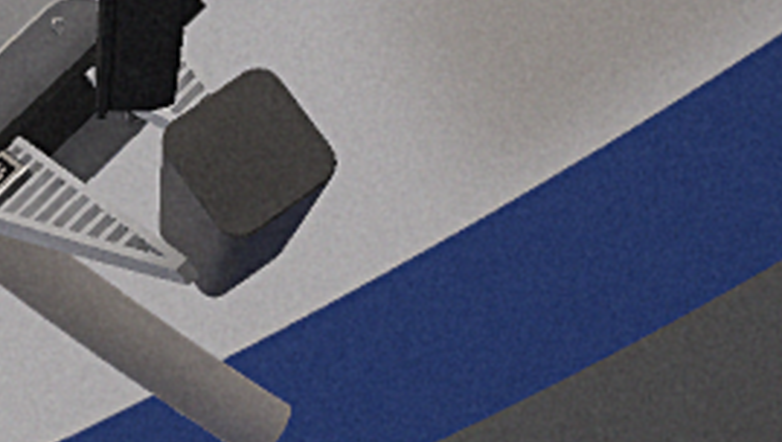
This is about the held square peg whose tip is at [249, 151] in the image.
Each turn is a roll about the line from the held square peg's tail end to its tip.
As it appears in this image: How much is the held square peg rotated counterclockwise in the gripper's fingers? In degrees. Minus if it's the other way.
-10
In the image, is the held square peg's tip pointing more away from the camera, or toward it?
Toward
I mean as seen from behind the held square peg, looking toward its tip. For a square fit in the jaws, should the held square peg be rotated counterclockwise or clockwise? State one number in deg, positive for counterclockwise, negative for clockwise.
-10
